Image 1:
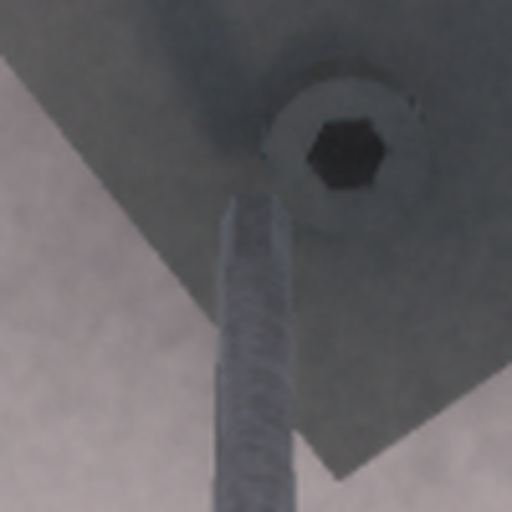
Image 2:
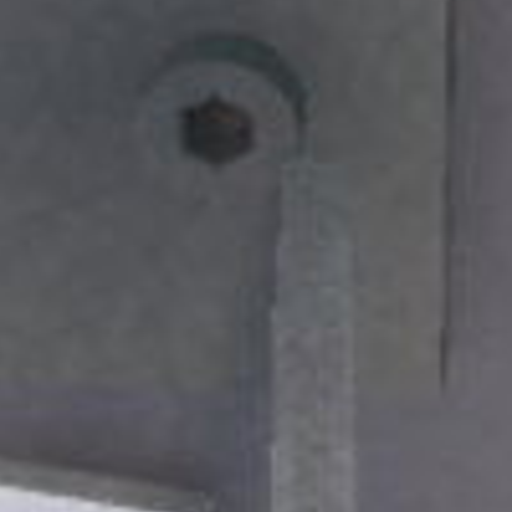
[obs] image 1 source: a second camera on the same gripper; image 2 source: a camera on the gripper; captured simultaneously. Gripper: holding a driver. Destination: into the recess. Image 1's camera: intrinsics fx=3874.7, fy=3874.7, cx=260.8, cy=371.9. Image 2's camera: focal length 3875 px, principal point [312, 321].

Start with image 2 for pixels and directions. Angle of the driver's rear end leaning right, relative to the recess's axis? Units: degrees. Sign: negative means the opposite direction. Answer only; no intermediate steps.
6
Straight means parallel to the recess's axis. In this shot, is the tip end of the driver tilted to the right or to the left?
It's tilted to the left.
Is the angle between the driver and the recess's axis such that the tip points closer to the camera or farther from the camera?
farther
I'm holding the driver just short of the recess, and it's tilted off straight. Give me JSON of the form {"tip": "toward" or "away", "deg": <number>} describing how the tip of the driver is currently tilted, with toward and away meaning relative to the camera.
{"tip": "away", "deg": 5}
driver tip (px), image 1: [255, 218]
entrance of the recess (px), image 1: [347, 157]
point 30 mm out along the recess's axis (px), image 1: [390, 315]
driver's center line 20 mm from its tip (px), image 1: [255, 359]
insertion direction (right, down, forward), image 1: [-0.06, -0.36, 0.93]
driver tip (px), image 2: [313, 180]
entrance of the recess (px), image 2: [216, 134]
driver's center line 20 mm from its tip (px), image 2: [313, 322]
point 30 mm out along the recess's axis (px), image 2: [147, 369]
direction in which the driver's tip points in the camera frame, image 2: [0.00, -0.46, 0.89]
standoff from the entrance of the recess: 3.4 mm
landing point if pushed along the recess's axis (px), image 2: [319, 156]
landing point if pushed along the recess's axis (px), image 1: [252, 202]
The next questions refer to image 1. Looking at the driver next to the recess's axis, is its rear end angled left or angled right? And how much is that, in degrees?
5° left
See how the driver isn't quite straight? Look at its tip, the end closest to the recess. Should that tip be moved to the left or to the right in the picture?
Left
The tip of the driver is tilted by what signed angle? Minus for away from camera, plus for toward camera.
+5°
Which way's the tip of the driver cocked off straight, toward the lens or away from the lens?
Toward
